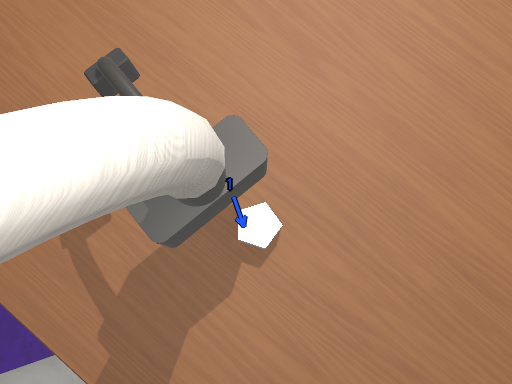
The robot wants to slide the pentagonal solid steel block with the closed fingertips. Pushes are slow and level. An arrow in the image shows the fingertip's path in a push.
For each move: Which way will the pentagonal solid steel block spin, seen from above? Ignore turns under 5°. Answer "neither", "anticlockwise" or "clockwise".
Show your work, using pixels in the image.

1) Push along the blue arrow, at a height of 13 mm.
Center of mass: (258, 226)
Path: (234, 197) to (243, 225)
Looking along the push, its line passes 14 mm right of the center of mass.
Pushing on the right turns it counterclockwise.
Answer: anticlockwise
